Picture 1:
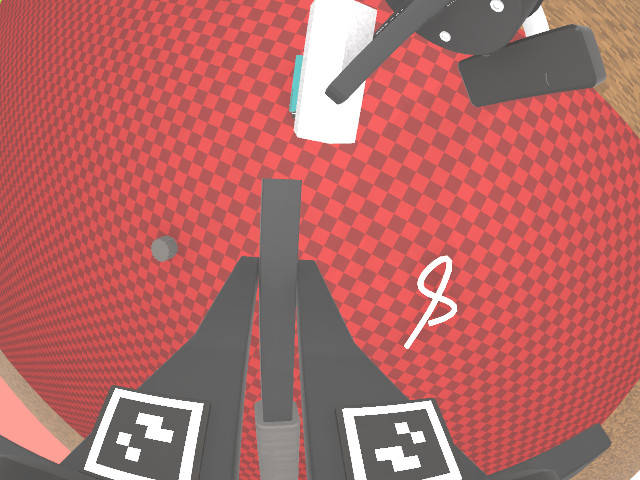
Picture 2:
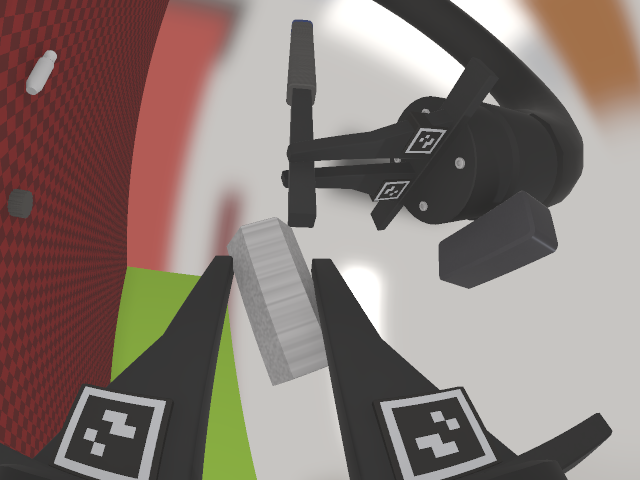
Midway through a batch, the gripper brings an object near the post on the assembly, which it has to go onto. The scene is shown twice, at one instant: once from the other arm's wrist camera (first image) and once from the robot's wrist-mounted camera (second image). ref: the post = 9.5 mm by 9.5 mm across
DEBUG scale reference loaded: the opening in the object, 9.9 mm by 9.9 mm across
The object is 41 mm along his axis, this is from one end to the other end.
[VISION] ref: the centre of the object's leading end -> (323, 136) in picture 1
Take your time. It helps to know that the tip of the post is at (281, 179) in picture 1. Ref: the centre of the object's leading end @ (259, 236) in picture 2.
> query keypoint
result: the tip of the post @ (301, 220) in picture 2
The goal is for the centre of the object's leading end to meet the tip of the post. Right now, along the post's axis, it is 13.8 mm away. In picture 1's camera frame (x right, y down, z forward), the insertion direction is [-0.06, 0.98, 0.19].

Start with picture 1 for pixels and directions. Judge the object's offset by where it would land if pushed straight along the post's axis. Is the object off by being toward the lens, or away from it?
Away from the lens, 16 mm.
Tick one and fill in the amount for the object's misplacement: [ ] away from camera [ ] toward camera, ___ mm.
Away from camera, 16 mm
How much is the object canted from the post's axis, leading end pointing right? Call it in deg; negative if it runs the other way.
-4
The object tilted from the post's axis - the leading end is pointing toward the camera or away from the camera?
Away
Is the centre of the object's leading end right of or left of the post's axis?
Right
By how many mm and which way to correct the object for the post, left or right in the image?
11 mm left
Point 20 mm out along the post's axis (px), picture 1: (286, 102)
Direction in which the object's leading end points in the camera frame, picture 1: [-0.14, 0.86, 0.49]
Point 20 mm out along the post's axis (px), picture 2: (302, 273)
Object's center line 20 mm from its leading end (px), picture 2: (281, 299)
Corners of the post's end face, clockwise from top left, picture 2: (289, 212), (316, 214), (313, 227), (287, 226)
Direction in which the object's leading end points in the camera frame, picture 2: [-0.37, -0.84, 0.39]
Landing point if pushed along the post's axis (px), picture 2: (261, 197)
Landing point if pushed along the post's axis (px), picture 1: (320, 181)
